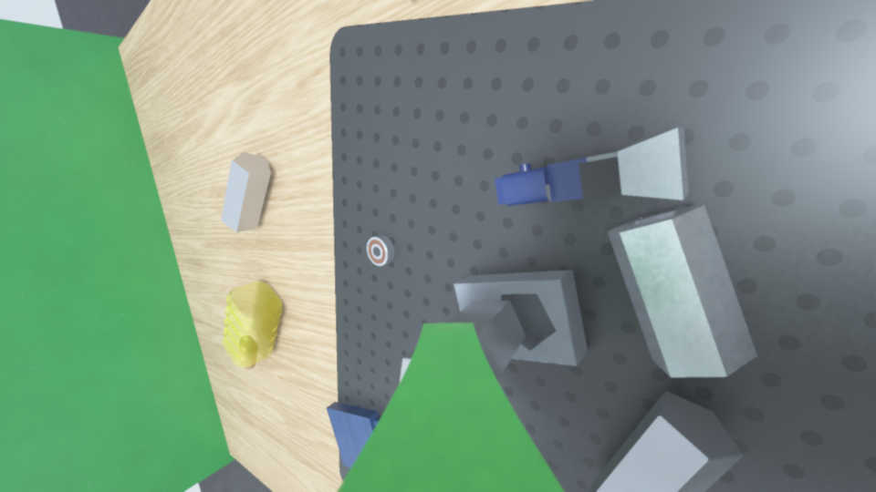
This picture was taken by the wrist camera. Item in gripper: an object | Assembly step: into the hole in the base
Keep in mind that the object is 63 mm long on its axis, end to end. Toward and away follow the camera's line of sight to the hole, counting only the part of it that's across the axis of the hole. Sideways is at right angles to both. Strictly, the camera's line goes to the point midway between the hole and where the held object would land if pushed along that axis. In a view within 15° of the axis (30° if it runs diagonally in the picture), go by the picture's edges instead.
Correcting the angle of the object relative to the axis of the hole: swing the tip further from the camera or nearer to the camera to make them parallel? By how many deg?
nearer, 11.4 degrees

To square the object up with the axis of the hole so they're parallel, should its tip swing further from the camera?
no

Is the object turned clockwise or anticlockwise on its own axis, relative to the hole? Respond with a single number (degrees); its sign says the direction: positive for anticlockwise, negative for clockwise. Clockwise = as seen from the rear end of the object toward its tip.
-4.1

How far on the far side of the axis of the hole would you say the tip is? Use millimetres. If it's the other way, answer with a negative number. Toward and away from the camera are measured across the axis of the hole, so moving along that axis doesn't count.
12
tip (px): (495, 324)
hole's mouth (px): (523, 319)
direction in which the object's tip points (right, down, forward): [0.45, -0.16, 0.88]
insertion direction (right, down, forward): [0.62, -0.23, 0.75]
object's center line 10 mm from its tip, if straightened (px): (483, 333)
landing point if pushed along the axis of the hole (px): (497, 322)
